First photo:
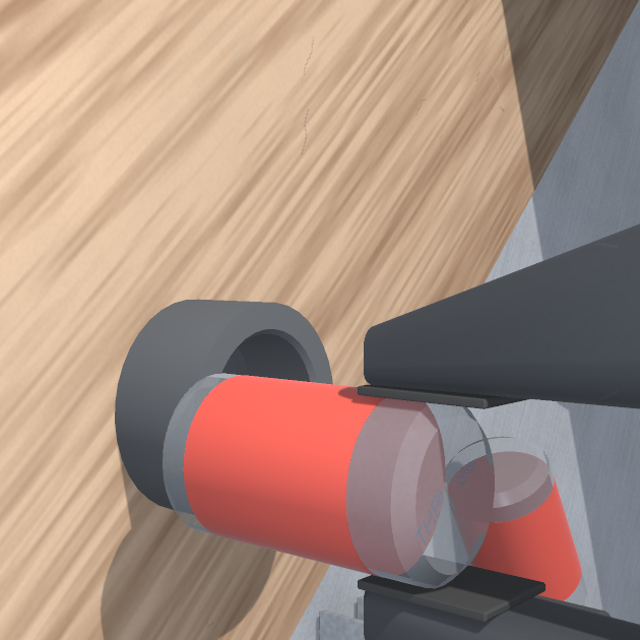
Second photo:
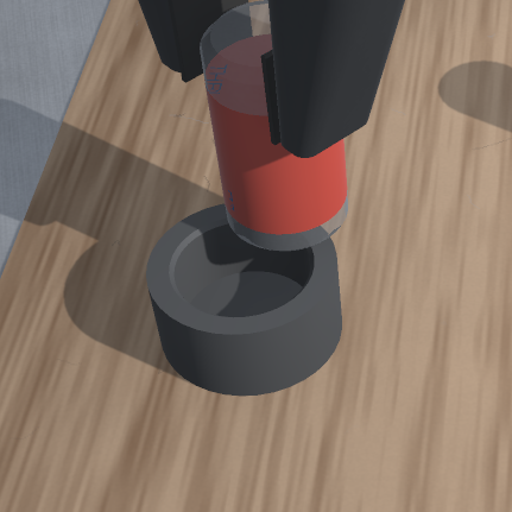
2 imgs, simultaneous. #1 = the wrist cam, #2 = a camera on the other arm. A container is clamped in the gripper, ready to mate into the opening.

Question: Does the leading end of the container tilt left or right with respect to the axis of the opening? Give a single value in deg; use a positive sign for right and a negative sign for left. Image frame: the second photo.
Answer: 0

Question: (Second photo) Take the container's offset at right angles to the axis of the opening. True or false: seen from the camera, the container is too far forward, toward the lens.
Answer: False

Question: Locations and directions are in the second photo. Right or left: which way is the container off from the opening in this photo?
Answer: It's off to the right.

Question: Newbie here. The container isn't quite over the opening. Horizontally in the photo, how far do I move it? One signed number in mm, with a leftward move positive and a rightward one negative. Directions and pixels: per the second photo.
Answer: +9.8 mm
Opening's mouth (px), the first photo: [268, 414]
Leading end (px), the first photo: [207, 450]
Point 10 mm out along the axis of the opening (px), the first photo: [321, 421]
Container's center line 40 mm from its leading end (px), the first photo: [455, 494]
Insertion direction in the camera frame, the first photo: [-0.71, 0.00, 0.70]
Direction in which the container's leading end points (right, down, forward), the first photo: [-0.71, 0.00, 0.70]
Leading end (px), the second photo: [288, 216]
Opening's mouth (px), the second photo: [241, 264]
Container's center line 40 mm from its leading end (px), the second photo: [267, 33]
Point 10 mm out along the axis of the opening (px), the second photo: [235, 223]
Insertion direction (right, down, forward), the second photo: [0.02, 0.62, 0.79]
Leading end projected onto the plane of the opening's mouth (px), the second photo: [288, 217]
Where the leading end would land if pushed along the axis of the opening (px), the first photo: [206, 450]

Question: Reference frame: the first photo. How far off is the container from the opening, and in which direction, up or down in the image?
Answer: 6.7 mm down

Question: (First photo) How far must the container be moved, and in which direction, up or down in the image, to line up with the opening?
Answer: 6.7 mm up
